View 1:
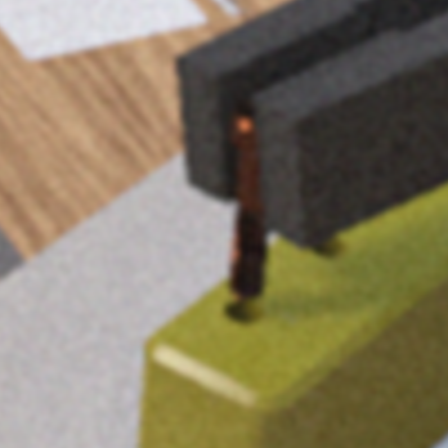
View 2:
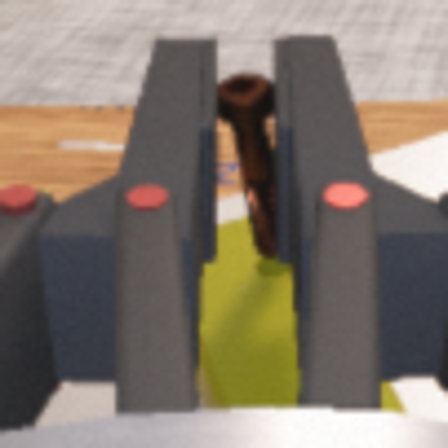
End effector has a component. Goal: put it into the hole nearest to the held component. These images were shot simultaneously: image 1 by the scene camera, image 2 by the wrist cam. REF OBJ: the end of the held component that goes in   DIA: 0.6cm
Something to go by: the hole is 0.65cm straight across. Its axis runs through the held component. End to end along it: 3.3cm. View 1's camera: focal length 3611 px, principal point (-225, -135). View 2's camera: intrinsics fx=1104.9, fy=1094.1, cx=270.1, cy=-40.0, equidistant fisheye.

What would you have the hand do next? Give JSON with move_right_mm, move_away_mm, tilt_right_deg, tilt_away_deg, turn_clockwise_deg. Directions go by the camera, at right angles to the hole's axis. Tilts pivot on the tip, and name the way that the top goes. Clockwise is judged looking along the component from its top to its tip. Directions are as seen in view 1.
{"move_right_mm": 0.0, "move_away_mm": -0.2, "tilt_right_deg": 0, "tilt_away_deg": 0, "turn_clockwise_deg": 0}
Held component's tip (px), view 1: (245, 290)
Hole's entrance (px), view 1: (244, 311)
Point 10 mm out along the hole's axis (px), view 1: (248, 259)
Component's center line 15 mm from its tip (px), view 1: (253, 211)
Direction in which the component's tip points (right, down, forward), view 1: [-0.01, 0.87, 0.50]
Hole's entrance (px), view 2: (274, 265)
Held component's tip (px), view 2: (271, 248)
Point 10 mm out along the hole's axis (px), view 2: (266, 221)
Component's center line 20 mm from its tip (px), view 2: (254, 155)
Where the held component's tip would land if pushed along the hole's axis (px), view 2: (275, 265)
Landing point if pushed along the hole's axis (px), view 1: (244, 311)
